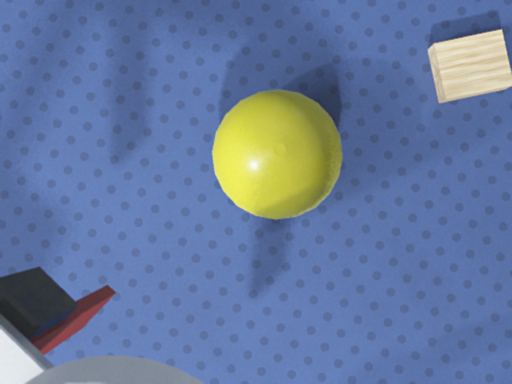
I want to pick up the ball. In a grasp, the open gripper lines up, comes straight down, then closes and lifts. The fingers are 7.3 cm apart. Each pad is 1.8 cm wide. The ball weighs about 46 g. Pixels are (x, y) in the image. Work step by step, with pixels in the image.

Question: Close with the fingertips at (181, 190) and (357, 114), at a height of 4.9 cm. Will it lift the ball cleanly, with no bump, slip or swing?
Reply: Way in: clear.
The fingers overlap it by 0.4 cm from their tips.
They meet a corner or a slope.
That's too steep for friction to hold.
Answer: No
